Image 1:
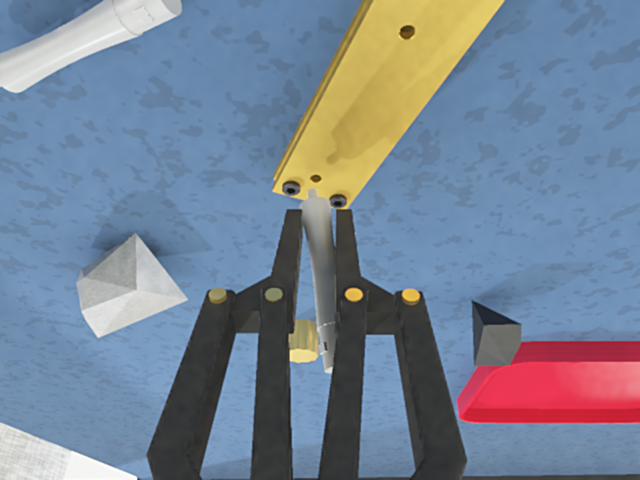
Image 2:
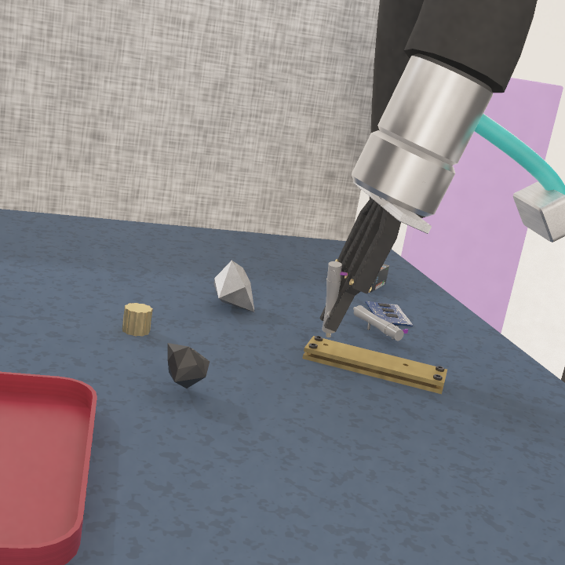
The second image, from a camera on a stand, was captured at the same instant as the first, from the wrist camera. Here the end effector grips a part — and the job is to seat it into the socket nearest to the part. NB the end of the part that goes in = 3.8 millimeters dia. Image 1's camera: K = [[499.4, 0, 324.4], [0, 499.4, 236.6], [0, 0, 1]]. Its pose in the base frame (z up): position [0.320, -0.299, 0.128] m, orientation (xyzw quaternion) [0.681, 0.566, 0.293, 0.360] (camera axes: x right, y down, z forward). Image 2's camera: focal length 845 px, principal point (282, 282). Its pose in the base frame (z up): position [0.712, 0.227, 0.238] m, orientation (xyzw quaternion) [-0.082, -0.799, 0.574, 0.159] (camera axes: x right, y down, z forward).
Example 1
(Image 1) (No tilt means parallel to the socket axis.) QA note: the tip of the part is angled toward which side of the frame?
Left
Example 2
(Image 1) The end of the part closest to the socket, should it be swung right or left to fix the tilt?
It should be swung right.
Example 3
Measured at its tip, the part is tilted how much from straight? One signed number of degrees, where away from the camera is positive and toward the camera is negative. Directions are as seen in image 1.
-7°
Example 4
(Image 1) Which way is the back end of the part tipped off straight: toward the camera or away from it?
The back end is tipped away from the camera.
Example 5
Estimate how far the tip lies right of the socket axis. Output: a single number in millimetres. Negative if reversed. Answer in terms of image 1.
-1.2
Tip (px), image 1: (312, 191)
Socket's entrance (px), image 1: (316, 178)
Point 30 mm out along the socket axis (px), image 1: (314, 249)
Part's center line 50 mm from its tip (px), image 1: (334, 329)
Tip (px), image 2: (328, 336)
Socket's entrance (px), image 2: (325, 344)
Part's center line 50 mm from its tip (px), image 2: (333, 278)
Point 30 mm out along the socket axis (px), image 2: (332, 308)
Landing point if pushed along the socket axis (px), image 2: (326, 344)
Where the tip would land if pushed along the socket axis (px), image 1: (312, 176)
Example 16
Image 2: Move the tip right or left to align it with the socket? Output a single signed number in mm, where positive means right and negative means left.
-0.7
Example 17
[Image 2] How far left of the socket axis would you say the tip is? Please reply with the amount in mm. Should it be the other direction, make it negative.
-0.7
